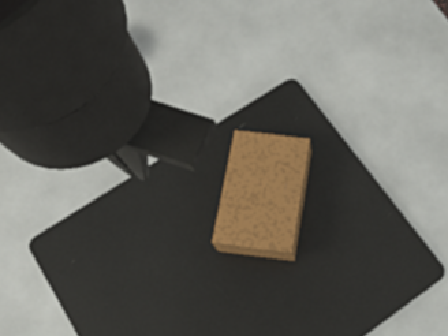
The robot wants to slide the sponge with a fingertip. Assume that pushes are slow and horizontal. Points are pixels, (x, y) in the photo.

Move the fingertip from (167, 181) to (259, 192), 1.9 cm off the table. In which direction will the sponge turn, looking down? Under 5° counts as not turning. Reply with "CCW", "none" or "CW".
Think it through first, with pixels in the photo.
In the photo, it goes mostly right.
The center of mass is at (264, 194).
The push's line passes through the center of mass.
Pushing right, through the center of mass, slides it with almost no turn.
Answer: none
